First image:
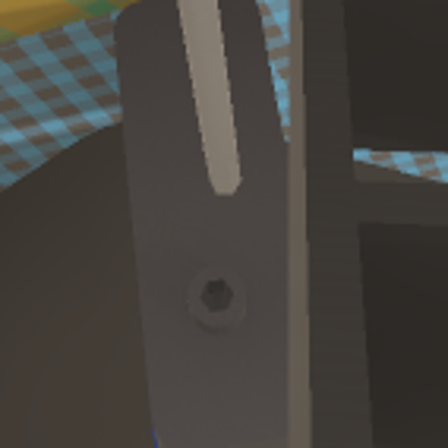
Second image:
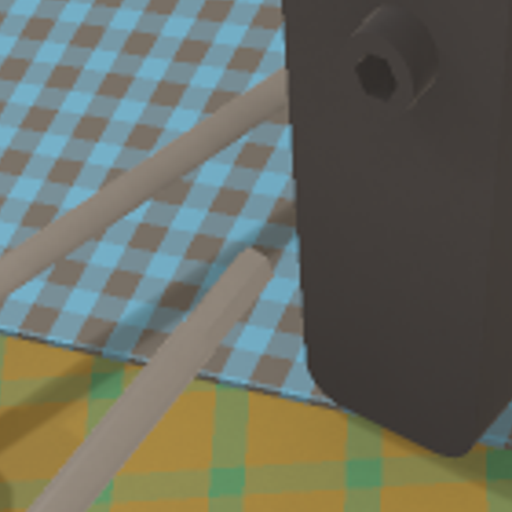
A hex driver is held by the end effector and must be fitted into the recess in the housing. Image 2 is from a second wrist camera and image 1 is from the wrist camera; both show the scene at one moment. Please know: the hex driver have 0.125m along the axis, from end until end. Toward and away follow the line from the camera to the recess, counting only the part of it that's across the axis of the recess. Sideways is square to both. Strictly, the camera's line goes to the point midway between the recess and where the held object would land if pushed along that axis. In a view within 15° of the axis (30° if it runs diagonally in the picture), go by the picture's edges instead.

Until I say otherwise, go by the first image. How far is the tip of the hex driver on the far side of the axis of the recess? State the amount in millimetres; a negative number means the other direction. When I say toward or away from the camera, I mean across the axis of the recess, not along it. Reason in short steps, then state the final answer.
The first image: leading end at (225, 181), recess at (217, 295)
The second image: leading end at (257, 263), recess at (376, 77)
Let g be the gap along the axis, d the offset away from the first image's camera, and s the offset to the right in the first image
s ≈ 2.0 mm
In the first image it looks 13.9 mm out along the axis: 0.3 g + 0.95 d - 0.02 s = 13.9
In the second image it looks 17.4 mm out along the axis: 0.77 g + 0.53 d + 0.34 s = 17.4
Solving: g = 14.8 mm, d = 10.0 mm
Final answer: 10.0

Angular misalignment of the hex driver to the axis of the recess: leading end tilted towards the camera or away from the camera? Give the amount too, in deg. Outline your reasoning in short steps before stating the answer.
Leading end at (225, 181)
30 mm back along its center line: (208, 74)
If it were straight, that would be at (220, 78)
The difference has a component of 5.6 px away from the camera
At about 7.94 px/mm, that's 5.6 / 7.94 = 0.7 mm
Its rear end leans asin(0.7 / 30) = 1° that way, so its leading end points towards the camera
Final answer: towards, 1°

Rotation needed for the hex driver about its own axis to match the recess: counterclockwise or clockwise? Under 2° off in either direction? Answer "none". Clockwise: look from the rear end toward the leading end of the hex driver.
counterclockwise

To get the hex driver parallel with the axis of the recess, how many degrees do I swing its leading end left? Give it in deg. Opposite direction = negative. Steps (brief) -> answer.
Leading end at (225, 181)
30 mm back along its center line: (208, 74)
If it were straight, that would be at (220, 78)
The difference has a component of 11.7 px left
At about 8.57 px/mm, that's 11.7 / 8.57 = 1.4 mm
Its rear end leans asin(1.4 / 30) = 3° that way, so its leading end points right
Final answer: 3
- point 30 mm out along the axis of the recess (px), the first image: (211, 213)
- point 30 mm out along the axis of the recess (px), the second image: (166, 304)
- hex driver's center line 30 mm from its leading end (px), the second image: (68, 496)
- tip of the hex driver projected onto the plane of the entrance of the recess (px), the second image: (352, 160)
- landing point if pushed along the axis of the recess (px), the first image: (227, 222)
